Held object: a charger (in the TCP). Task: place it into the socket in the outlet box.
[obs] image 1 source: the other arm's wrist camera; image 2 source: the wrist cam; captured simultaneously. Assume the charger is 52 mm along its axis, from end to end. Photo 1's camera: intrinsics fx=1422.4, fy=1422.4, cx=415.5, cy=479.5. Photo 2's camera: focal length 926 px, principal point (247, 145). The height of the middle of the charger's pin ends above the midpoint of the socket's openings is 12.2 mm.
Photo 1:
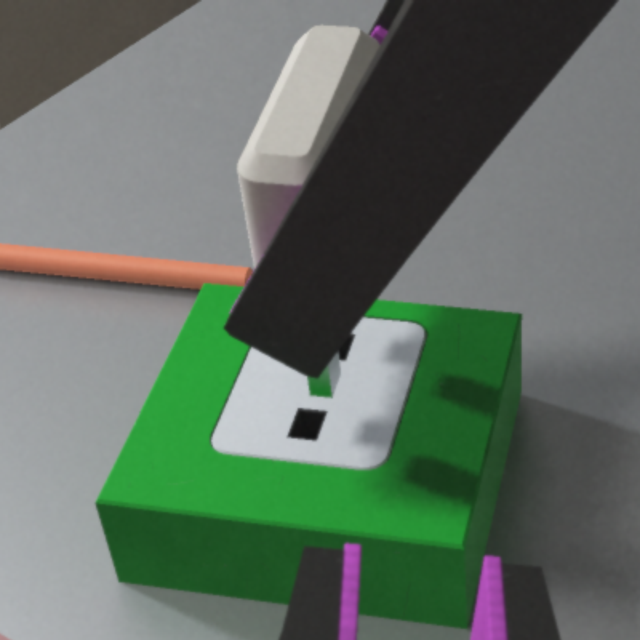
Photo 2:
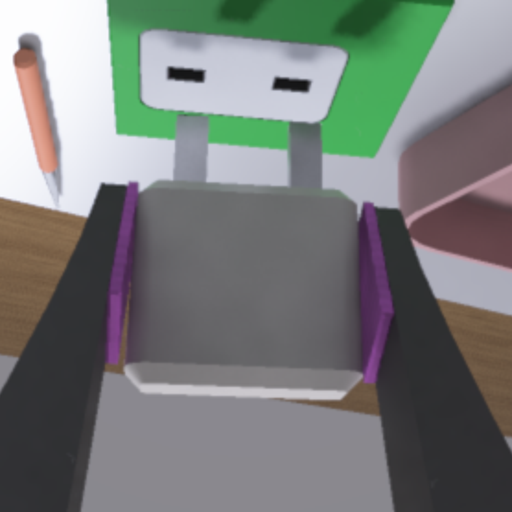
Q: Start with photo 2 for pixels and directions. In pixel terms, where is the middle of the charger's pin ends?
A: (248, 121)
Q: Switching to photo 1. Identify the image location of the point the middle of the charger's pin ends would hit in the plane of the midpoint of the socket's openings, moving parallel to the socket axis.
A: (346, 394)
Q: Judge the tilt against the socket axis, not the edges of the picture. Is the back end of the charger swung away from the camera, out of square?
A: No
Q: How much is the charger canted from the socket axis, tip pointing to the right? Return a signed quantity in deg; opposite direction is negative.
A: 1
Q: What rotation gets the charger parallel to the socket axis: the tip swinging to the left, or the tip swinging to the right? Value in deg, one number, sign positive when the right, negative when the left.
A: -1
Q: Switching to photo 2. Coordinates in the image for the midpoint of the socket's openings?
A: (239, 79)
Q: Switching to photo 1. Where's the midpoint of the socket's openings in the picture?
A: (322, 383)
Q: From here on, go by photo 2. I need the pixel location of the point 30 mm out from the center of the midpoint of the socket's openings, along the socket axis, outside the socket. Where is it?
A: (229, 214)
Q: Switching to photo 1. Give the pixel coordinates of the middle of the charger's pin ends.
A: (340, 343)
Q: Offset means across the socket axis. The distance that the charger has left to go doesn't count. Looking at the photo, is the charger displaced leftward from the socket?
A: No
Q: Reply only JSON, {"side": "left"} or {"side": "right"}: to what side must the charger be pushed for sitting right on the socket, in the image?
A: {"side": "left"}
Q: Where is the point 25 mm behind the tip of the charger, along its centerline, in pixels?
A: (327, 231)
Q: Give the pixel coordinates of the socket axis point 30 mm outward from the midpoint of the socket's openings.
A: (306, 253)
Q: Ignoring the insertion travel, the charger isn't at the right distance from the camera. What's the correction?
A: Move it farther from the camera.
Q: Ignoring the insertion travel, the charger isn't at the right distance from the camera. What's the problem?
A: It's too close to the camera.
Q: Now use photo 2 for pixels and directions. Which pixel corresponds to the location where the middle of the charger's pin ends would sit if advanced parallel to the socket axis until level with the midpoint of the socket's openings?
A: (251, 68)
